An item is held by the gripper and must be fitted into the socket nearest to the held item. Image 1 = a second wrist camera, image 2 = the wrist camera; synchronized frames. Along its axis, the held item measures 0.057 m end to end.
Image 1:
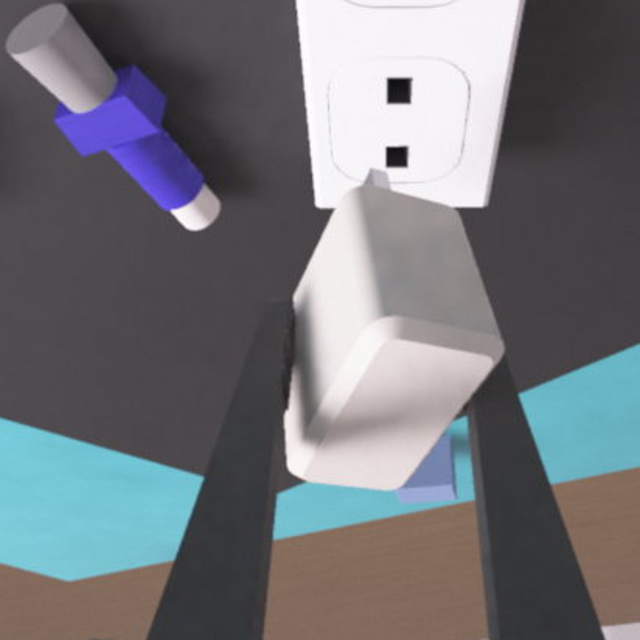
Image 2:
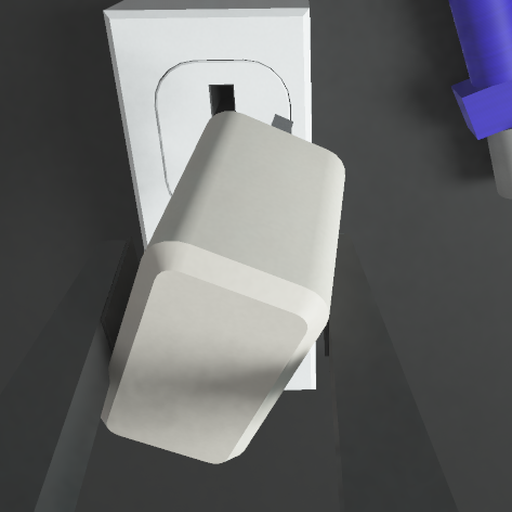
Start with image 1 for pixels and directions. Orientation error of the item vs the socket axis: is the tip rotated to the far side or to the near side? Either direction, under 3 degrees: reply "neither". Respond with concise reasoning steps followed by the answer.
If it were straight, the item would be seen about 50° from end-on
It's seen about 39° from end-on
Its back end leans 50 - 39 = 11° to the near side, so its tip points to the far side
=> Far side
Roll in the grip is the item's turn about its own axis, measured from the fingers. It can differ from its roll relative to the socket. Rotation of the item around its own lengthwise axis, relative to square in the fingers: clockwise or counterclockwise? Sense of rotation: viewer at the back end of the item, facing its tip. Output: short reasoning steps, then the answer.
Across its tip, its midline runs from (346, 214) to (362, 218)
Square in the fingers, that would run from (345, 217) to (363, 215)
So it's rolled about 23° clockwise
=> Clockwise
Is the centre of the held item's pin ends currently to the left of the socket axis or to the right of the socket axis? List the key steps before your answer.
Tip at (354, 216), socket at (398, 125)
Gap along the axis ≈ 26.3 mm
Pushed straight in, it lands at (355, 134)
Its miss has a component of 43.0 px left
Scale that way ≈ 4.05 px/mm
Offset = 43.0 / 4.05 = 10.6 mm
=> Left
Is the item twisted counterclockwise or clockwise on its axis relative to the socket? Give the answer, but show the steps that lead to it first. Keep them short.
Across its tip, its midline runs from (346, 214) to (362, 218)
Matched to the socket, that would run from (345, 217) to (363, 215)
So it's rolled about 24° clockwise
=> Clockwise
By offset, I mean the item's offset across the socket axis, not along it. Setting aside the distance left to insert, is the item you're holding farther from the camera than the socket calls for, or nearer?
Farther
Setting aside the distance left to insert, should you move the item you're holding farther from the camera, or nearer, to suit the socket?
Nearer
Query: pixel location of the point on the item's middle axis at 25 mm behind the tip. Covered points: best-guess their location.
(368, 293)
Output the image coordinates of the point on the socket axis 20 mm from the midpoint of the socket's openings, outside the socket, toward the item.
(400, 186)
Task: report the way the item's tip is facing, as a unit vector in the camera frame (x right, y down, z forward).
[-0.14, -0.68, 0.72]
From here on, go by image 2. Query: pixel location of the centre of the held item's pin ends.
(261, 170)
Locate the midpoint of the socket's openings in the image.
(226, 144)
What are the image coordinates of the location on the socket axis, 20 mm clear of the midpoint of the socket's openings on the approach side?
(217, 173)
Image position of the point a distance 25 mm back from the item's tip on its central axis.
(239, 242)
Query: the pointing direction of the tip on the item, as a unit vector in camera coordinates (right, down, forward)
[0.09, -0.65, 0.75]
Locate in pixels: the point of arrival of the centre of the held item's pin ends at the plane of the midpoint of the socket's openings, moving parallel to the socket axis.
(267, 132)
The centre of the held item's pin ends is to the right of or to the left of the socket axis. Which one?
Right
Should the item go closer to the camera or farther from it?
Farther
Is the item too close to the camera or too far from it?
Too close
